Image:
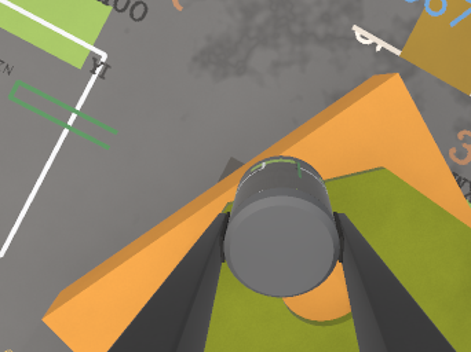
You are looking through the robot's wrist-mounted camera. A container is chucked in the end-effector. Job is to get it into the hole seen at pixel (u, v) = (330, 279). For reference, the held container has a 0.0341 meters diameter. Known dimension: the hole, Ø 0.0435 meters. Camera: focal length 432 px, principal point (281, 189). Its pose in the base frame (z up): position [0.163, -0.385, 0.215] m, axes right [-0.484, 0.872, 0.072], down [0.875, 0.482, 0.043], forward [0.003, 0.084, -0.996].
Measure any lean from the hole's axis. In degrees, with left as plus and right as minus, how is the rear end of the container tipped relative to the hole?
+11°

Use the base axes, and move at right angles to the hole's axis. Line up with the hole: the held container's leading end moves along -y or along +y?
+y

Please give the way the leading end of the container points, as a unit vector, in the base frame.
[-0.32, -0.10, -0.94]

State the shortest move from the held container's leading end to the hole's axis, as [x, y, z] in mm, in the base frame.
[21.5, 37.6, -9.4]

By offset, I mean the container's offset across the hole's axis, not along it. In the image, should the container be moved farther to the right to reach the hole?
Yes

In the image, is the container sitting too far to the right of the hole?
No

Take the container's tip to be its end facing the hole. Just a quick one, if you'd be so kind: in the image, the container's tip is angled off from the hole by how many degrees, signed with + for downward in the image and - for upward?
-9°

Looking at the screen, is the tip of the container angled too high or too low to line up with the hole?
Too high

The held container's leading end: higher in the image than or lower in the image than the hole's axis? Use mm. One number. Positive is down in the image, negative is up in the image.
-38.4

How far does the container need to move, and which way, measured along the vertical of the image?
38.4 mm toward the bottom

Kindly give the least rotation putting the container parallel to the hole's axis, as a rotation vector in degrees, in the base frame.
[-5, -13, 3]

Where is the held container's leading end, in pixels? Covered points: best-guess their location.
(281, 197)

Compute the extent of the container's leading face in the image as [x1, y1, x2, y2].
[242, 159, 321, 232]

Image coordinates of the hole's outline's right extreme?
(378, 275)

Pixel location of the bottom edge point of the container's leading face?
(281, 232)

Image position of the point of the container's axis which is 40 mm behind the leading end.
(281, 250)

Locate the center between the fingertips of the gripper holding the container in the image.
(281, 223)

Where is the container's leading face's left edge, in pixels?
(242, 195)

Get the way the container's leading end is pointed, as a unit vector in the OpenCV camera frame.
[0.00, -0.37, 0.93]

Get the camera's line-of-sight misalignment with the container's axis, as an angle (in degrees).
23°

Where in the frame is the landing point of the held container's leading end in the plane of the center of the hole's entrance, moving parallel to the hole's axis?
(278, 193)

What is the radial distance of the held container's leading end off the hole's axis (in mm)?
44.3 mm
